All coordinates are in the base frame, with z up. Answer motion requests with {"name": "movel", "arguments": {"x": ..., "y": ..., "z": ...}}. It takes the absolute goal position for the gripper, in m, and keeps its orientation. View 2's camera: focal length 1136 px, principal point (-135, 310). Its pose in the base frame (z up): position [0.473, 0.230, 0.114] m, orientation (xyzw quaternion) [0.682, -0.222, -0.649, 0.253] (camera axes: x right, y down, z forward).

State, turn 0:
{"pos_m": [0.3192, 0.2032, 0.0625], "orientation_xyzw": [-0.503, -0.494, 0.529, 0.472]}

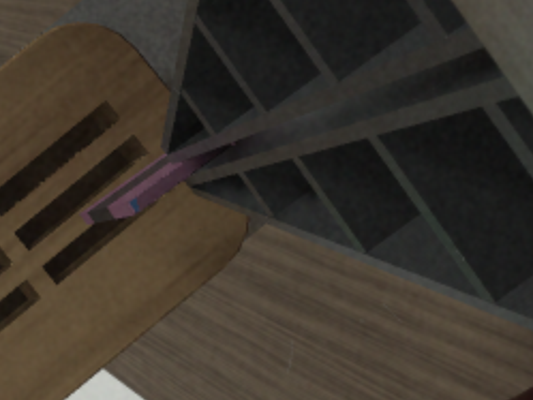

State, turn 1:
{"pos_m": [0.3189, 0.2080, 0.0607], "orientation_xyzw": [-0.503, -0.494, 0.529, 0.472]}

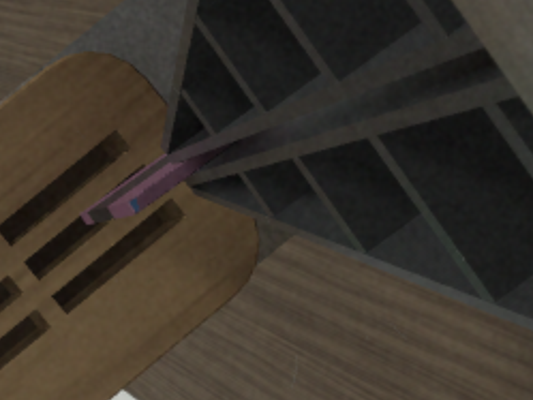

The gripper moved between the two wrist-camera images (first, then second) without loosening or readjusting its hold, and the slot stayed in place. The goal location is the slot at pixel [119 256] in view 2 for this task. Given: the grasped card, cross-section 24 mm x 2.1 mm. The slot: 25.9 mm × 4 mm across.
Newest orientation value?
[-0.503, -0.494, 0.529, 0.472]
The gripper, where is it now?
[0.3189, 0.2080, 0.0607]
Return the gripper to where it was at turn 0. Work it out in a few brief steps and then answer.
Now at [0.3189, 0.2080, 0.0607]
Move by [0.0003, -0.0048, 0.0018]
x: 0.3189 + 0.0003 = 0.3192
y: 0.2080 - 0.0048 = 0.2032
z: 0.0607 + 0.0018 = 0.0625
So: {"name": "movel", "arguments": {"x": 0.3192, "y": 0.2032, "z": 0.0625}}
